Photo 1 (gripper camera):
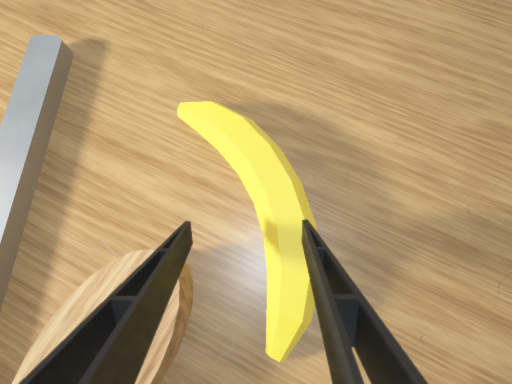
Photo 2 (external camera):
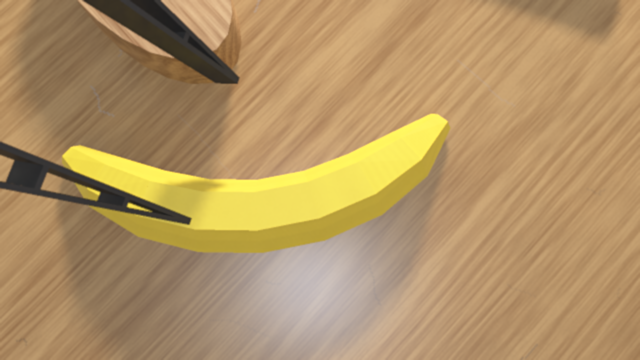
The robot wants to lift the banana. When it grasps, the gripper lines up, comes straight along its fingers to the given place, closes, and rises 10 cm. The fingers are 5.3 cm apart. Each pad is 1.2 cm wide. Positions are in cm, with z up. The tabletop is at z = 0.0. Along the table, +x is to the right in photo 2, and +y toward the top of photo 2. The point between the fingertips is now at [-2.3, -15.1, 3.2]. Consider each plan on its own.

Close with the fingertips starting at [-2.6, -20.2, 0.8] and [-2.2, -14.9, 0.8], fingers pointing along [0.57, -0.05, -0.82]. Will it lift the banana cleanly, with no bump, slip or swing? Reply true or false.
true

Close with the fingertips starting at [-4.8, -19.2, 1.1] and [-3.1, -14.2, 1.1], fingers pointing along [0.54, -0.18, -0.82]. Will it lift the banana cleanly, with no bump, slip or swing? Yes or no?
Yes

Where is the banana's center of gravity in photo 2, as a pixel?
[258, 196]

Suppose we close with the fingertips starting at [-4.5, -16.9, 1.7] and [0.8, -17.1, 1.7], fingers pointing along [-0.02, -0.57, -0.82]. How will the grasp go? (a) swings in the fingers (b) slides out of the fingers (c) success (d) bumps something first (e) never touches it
d

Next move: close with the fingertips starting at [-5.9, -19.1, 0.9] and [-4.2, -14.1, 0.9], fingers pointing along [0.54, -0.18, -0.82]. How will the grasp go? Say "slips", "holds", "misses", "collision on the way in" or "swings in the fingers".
holds

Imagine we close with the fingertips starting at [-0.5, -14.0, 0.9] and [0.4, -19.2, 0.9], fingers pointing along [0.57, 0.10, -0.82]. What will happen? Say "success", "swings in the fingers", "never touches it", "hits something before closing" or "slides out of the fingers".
success
